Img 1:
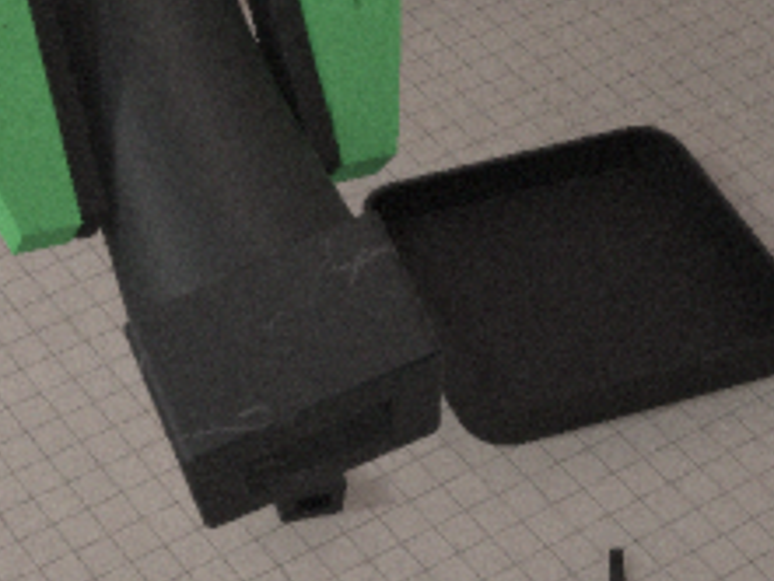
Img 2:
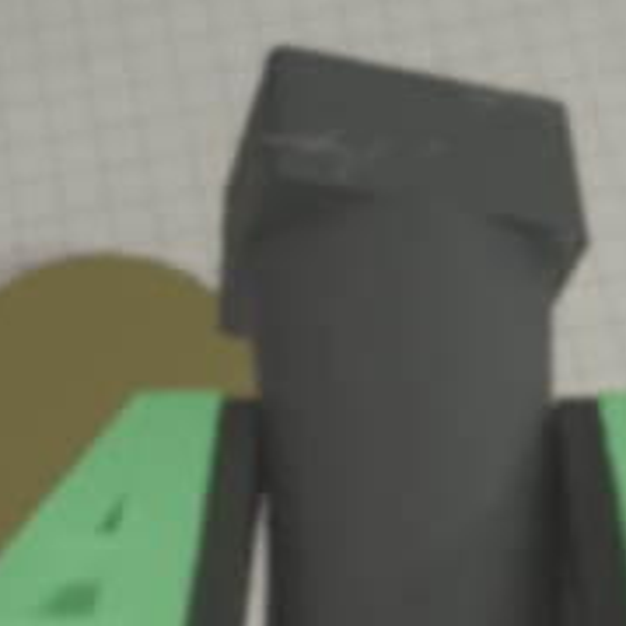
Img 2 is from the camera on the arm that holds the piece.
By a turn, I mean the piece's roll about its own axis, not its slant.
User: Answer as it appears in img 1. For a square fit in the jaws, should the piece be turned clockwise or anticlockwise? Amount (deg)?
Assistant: 18 degrees clockwise

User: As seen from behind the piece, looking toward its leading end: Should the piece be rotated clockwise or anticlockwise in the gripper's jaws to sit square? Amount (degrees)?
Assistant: 18 degrees anticlockwise

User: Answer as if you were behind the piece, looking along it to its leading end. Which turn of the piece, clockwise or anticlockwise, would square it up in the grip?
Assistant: Anticlockwise

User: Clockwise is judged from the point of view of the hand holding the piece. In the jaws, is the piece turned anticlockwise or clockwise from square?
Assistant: Clockwise
